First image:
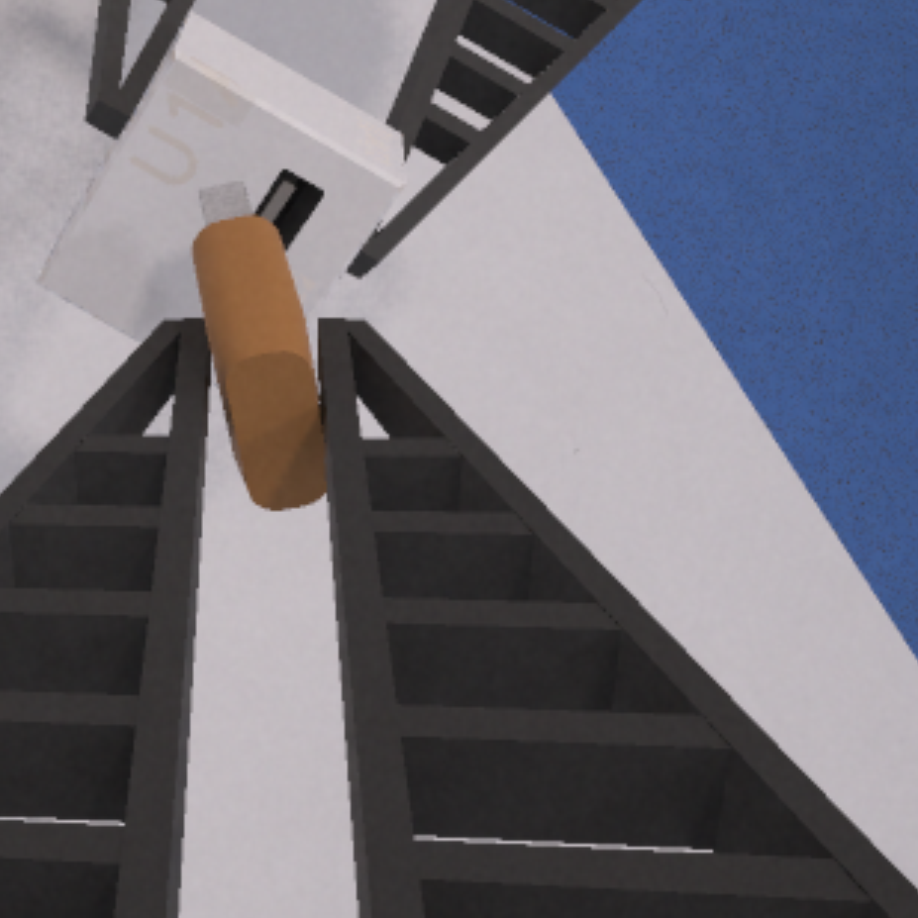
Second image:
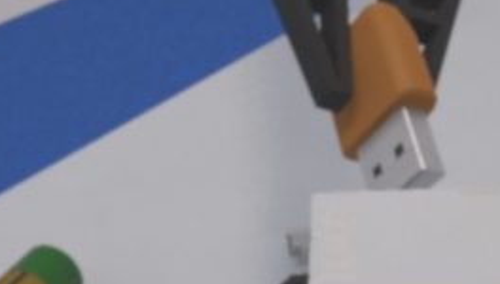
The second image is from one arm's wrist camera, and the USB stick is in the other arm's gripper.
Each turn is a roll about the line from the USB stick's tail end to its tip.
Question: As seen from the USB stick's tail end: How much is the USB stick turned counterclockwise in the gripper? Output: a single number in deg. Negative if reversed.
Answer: +9

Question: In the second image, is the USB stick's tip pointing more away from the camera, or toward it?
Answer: Toward

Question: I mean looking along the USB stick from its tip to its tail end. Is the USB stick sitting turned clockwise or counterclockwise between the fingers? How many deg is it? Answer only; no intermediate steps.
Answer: 9° clockwise

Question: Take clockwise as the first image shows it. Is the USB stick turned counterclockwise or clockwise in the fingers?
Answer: Counterclockwise
